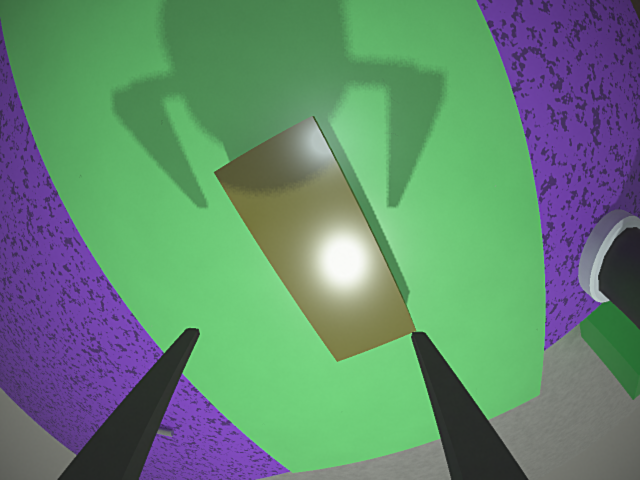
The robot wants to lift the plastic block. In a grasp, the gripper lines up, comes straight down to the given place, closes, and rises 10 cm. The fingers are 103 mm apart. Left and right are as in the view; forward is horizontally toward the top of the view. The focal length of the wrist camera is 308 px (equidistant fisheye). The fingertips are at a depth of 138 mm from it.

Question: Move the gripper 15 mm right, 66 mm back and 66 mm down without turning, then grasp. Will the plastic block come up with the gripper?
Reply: No.

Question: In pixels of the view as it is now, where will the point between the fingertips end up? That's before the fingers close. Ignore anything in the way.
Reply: (330, 345)

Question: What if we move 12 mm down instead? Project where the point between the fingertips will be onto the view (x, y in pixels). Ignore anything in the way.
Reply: (304, 321)

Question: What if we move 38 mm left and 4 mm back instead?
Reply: (226, 339)

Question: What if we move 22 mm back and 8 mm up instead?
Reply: (303, 380)

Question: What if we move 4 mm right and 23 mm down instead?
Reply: (313, 307)

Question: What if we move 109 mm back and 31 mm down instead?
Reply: (310, 414)

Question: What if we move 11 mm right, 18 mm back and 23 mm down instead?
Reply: (325, 333)

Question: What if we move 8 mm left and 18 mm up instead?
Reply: (281, 363)

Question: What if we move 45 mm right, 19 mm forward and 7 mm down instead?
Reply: (400, 294)
